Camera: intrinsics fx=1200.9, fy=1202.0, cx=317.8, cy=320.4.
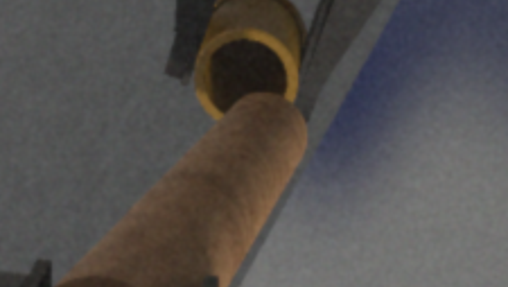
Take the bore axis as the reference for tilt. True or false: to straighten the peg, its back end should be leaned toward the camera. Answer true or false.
false
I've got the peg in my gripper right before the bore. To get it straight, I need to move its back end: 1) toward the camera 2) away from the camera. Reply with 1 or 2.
2
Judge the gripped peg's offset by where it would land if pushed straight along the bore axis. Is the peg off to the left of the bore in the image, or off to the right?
It's off to the right.
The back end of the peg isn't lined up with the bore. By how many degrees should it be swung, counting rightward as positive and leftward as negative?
+7.8°
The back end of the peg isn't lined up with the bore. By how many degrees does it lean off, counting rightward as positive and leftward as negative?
-7.8°
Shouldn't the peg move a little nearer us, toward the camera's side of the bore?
Yes
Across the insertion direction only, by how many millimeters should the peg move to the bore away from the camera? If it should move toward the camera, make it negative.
-4 mm
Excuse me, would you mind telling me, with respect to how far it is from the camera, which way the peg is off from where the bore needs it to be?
Too far from the camera
